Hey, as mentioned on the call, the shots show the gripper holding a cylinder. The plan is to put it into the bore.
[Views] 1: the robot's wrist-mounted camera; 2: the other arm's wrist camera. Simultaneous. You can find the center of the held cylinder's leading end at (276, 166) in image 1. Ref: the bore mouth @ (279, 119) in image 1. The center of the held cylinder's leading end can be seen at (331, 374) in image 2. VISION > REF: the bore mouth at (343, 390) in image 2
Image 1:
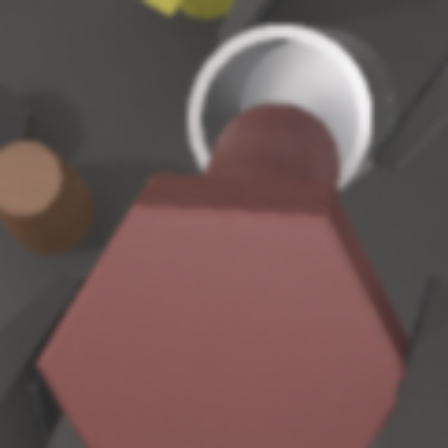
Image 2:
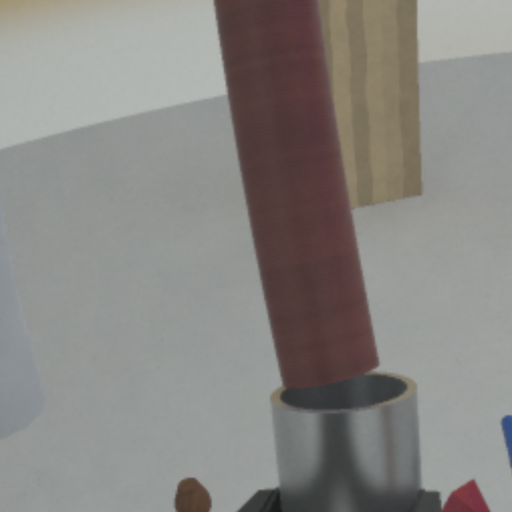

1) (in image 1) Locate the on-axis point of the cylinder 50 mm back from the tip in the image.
(254, 250)
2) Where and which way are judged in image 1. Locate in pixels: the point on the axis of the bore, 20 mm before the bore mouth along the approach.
(256, 125)
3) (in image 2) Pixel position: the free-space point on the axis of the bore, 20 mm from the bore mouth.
(337, 277)
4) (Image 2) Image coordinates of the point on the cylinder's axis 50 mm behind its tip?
(280, 100)
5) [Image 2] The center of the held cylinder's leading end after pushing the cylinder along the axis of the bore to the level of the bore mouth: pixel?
(331, 382)
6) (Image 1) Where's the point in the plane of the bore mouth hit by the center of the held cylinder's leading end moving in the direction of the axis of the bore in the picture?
(278, 165)
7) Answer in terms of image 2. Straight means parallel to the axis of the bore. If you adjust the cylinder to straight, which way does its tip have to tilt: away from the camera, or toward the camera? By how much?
Away from the camera, 5 degrees
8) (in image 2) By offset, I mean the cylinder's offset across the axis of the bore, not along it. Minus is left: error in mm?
-2.0 mm
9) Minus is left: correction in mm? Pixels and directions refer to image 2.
2.0 mm
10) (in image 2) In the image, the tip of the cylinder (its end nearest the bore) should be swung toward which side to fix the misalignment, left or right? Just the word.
left
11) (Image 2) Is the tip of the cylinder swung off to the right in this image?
Yes.
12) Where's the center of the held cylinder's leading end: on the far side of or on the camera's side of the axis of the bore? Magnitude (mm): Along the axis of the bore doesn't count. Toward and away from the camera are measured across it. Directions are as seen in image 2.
far side, 6.1 mm
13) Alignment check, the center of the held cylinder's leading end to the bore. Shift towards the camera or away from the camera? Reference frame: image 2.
towards
